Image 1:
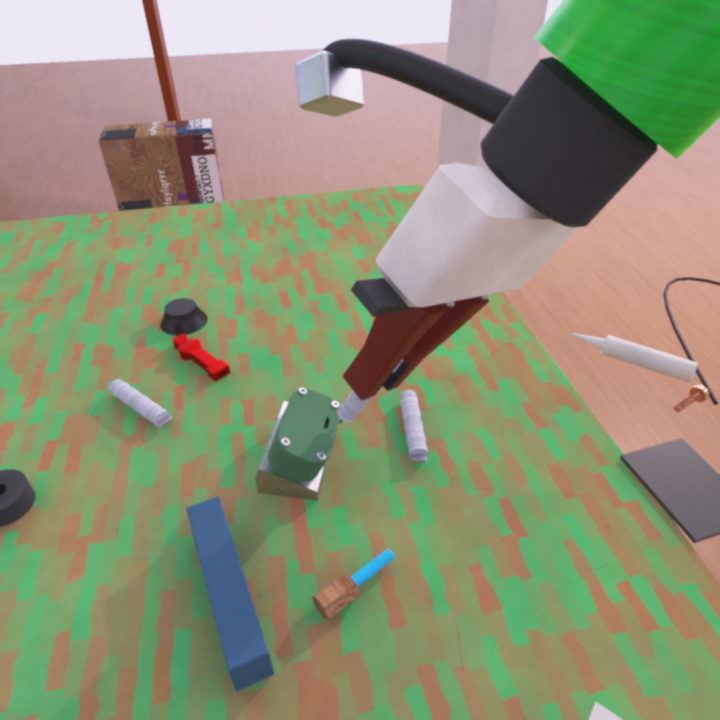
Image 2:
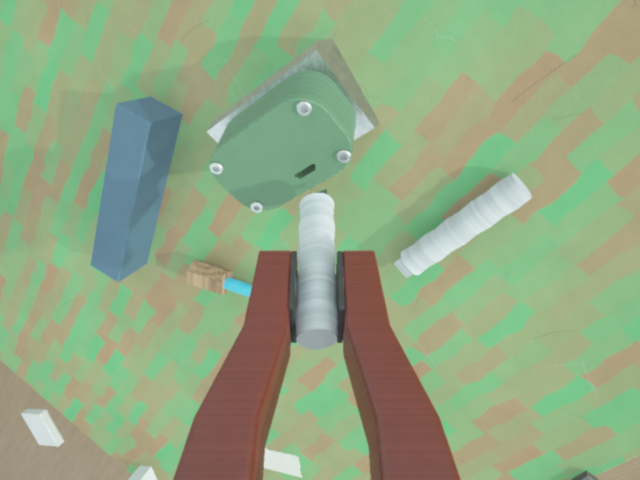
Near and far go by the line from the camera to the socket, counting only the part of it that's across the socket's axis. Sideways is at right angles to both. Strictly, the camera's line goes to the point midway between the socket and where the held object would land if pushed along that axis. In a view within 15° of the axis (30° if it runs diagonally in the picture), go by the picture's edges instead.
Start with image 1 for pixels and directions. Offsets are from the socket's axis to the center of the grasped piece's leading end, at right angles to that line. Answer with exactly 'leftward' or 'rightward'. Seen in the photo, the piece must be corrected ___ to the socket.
leftward
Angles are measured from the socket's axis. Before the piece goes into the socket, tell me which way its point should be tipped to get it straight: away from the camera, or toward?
Away
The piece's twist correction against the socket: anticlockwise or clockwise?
The twist correction is anticlockwise.
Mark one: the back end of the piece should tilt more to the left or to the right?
left
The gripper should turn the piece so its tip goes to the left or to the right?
So the tip goes to the right.
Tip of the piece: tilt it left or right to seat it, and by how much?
Right by 6°
